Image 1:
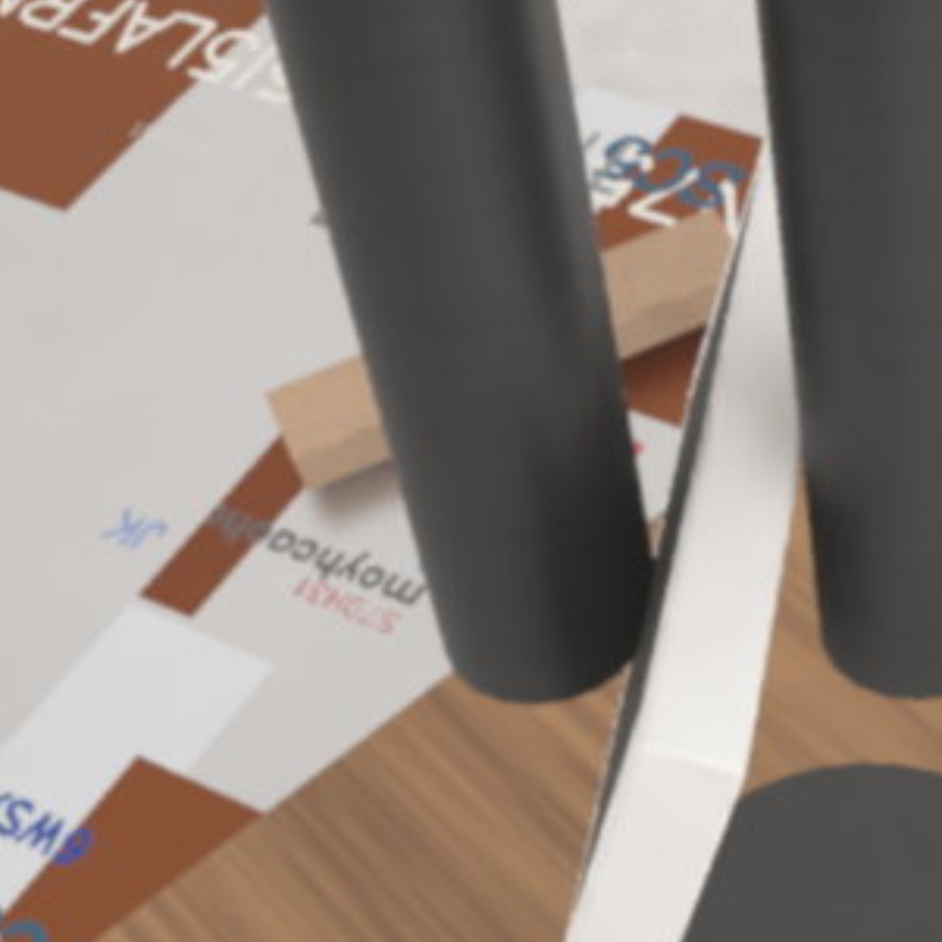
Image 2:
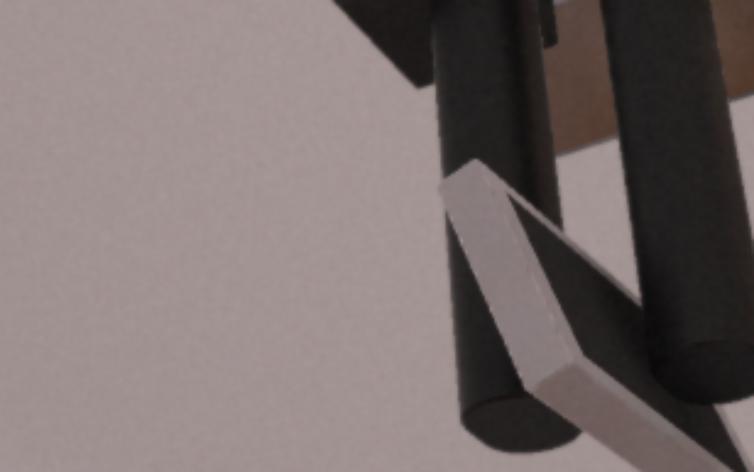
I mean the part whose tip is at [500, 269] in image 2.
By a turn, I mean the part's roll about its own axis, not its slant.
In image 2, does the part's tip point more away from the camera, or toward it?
toward

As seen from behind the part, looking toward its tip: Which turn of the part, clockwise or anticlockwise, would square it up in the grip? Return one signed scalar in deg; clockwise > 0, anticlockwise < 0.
-18

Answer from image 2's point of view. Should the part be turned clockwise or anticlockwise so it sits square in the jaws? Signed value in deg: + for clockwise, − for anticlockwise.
18

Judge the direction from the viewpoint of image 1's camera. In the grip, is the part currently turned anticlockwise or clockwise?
clockwise
